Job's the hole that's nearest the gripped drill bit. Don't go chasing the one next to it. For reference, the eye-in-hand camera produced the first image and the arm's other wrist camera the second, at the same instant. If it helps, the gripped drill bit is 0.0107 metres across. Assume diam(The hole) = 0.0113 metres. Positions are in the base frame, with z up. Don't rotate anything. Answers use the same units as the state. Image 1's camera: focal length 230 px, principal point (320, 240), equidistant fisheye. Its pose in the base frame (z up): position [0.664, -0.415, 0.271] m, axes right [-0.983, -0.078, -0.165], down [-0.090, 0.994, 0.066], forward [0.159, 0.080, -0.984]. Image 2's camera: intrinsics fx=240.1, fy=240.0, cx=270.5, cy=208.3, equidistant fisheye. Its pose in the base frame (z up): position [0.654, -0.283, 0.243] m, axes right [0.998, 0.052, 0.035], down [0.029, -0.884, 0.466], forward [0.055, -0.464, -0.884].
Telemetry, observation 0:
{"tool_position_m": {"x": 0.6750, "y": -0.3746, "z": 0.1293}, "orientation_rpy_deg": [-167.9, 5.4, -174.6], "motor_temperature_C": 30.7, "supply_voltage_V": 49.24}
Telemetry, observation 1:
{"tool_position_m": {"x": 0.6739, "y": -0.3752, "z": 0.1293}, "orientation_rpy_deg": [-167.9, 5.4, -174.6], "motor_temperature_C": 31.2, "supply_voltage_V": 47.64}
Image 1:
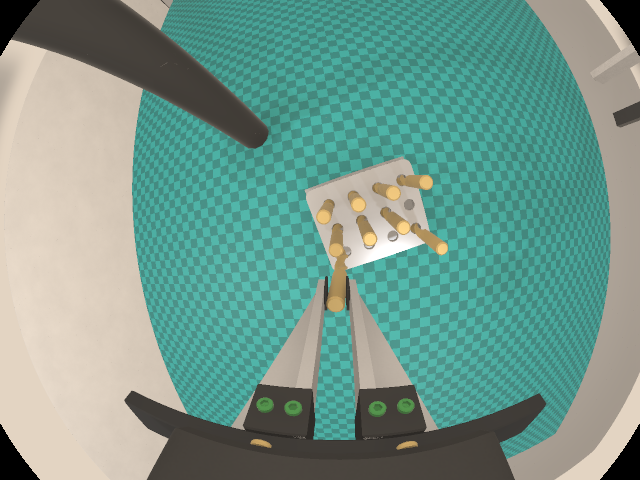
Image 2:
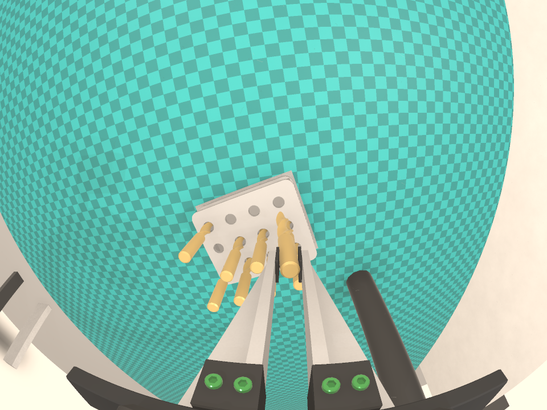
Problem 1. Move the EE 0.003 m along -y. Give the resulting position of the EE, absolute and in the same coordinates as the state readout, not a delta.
{"x": 0.6739, "y": -0.3782, "z": 0.1293}
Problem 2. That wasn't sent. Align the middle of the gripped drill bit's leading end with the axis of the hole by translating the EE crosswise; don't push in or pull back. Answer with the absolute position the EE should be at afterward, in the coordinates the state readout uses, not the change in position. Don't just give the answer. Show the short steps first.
Now at {"x": 0.6739, "y": -0.3752, "z": 0.1293}
Move by {"x": -0.0035, "y": 0.0068, "z": -0.0017}
x: 0.6739 - 0.0035 = 0.6704
y: -0.3752 + 0.0068 = -0.3684
z: 0.1293 - 0.0017 = 0.1276
=> {"x": 0.6704, "y": -0.3684, "z": 0.1276}
